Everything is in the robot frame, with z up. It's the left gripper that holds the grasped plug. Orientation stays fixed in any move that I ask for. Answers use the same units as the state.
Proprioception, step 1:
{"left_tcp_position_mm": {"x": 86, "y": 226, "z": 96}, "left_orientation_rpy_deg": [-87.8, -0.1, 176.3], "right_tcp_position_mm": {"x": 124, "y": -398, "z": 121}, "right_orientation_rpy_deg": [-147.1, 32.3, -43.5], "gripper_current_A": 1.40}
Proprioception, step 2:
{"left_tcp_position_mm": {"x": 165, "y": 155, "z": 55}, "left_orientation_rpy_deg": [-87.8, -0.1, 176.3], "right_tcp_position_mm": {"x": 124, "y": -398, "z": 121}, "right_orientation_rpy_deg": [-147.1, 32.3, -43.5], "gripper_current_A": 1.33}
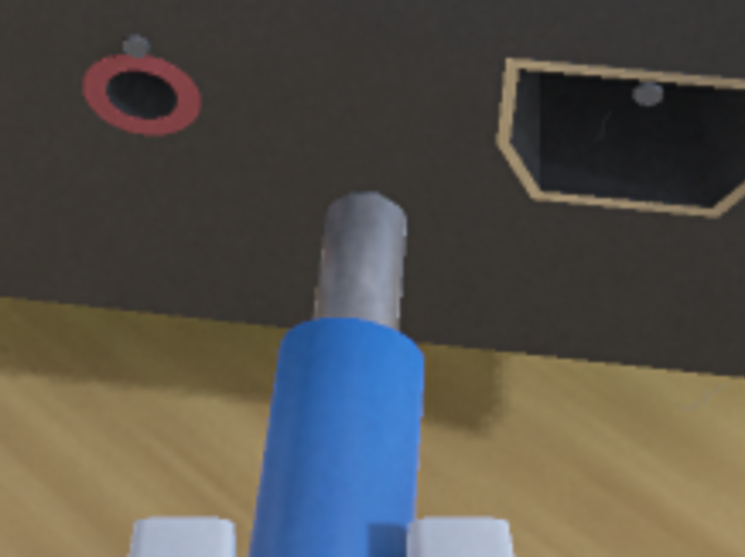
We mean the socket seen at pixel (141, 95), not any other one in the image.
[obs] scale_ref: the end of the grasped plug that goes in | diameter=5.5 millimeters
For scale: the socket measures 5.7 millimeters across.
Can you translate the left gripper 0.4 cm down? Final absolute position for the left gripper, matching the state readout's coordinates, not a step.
{"x": 165, "y": 155, "z": 51}
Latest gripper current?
1.33 A
